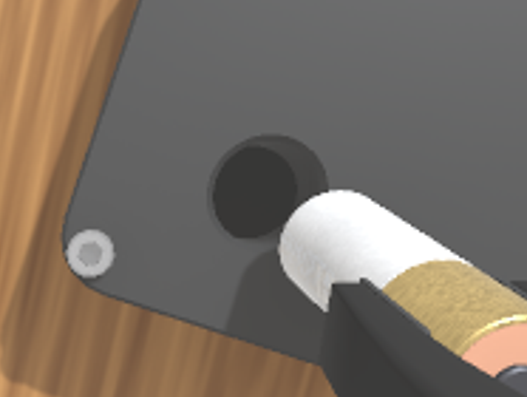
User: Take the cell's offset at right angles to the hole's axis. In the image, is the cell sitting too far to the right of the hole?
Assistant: Yes

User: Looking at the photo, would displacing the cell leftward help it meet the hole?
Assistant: Yes

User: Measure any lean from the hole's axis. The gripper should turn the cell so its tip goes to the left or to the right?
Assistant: So the tip goes to the right.

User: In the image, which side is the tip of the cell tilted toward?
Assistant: Left

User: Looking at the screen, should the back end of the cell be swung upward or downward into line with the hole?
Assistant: upward

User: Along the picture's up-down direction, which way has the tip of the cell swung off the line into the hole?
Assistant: Upward

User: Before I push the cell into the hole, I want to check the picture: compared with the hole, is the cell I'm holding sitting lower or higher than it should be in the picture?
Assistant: lower

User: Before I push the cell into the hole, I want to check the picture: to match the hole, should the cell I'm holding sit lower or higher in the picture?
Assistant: higher

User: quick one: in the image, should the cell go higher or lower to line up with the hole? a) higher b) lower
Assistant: a
